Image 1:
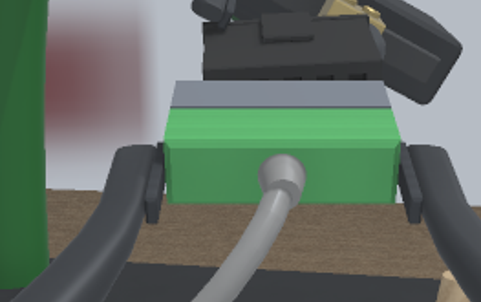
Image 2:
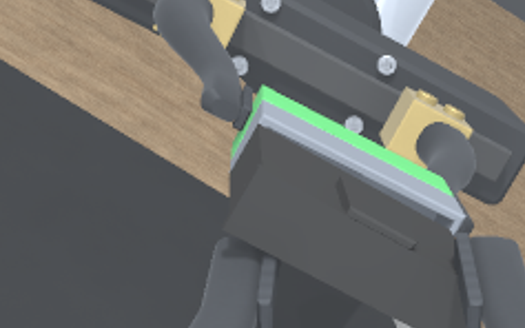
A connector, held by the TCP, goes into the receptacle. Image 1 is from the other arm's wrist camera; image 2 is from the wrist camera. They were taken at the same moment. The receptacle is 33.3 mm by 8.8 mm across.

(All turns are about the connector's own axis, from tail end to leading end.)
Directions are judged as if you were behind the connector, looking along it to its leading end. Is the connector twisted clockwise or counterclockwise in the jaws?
clockwise
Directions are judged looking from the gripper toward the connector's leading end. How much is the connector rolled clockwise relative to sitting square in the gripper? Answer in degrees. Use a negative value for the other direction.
31
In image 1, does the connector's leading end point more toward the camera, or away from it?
toward
